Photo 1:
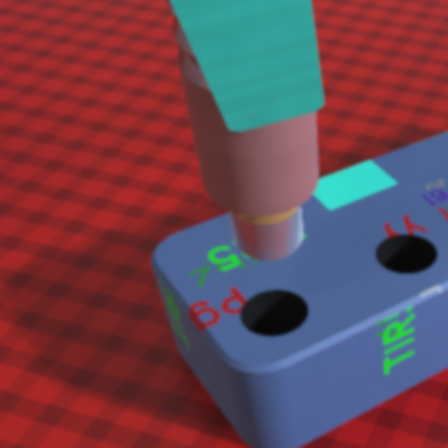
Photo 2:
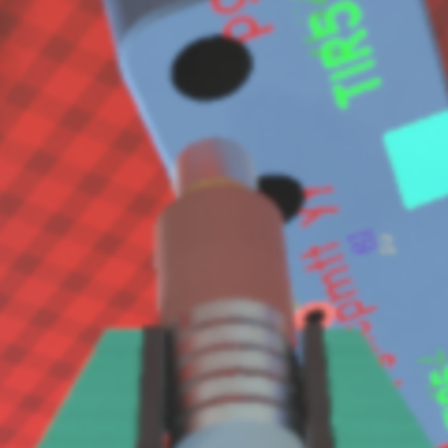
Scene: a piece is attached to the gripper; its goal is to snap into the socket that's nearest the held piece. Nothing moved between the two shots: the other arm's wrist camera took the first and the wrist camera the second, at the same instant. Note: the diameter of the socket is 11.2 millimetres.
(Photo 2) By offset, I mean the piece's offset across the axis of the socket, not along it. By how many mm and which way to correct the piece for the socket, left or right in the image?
3.5 mm right
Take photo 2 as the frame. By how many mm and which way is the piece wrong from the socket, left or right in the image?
3.5 mm left
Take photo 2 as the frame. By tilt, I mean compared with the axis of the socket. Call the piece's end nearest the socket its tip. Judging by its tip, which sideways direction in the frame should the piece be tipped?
Left
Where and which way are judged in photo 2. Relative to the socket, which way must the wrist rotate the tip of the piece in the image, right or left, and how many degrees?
Left, 8 degrees
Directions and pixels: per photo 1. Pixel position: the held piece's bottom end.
(268, 237)
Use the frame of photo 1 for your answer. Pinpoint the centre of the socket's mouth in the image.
(274, 312)
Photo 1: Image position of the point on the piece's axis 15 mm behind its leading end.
(258, 154)
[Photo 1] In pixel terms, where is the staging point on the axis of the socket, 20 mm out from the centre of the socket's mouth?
(257, 212)
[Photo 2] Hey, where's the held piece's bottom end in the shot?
(213, 165)
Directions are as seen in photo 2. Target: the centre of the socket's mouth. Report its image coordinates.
(211, 68)
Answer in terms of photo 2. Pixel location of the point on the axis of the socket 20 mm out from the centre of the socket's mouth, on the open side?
(244, 169)
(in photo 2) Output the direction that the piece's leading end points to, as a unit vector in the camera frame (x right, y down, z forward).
[-0.06, -0.69, 0.72]
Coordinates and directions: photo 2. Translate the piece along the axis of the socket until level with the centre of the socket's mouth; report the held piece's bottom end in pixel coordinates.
(186, 76)
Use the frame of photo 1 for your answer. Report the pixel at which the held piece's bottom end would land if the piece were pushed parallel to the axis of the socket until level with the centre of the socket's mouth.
(283, 325)
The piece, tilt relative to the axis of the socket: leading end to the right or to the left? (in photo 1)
Left
